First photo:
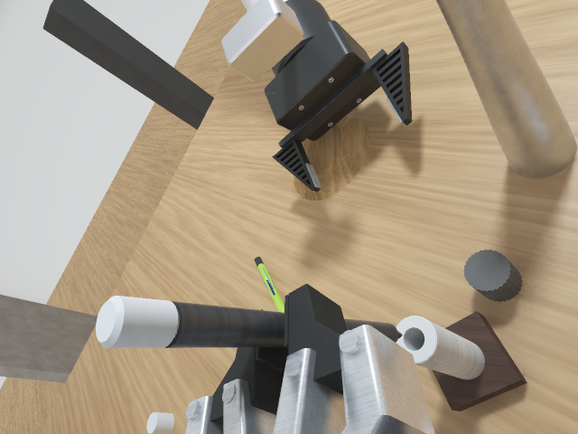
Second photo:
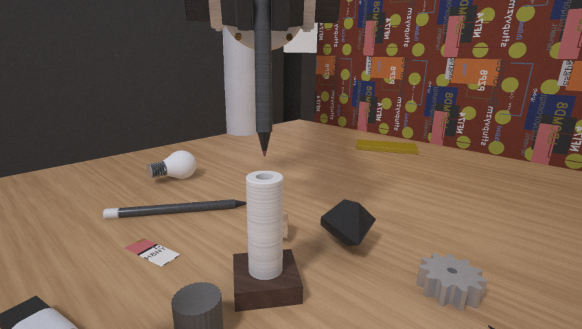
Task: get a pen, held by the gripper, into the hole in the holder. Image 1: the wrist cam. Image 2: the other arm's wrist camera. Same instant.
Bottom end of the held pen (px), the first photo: [401, 335]
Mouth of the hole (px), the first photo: [413, 338]
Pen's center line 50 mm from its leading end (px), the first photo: [340, 332]
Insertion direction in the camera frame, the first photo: [0.67, 0.39, 0.63]
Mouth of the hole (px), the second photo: [264, 176]
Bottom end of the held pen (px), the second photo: [264, 156]
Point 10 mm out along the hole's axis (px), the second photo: [264, 159]
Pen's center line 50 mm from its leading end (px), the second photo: [263, 64]
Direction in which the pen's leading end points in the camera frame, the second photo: [0.00, 0.99, 0.14]
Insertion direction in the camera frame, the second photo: [-0.01, 0.95, 0.32]
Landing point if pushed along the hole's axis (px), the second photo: [264, 176]
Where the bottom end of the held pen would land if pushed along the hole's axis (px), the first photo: [414, 340]
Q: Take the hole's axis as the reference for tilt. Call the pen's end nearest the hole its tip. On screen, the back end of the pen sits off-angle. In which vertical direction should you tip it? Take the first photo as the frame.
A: Up
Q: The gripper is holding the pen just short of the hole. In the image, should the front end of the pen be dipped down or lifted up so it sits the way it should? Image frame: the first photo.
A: down
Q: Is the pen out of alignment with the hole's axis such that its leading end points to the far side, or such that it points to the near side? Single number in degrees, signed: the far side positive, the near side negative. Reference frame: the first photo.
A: +6.9
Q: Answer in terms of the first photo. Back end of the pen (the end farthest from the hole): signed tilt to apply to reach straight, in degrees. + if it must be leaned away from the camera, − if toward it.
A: 6.9°
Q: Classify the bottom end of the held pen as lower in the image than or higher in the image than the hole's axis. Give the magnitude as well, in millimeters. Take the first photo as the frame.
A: Lower, 0.4 mm
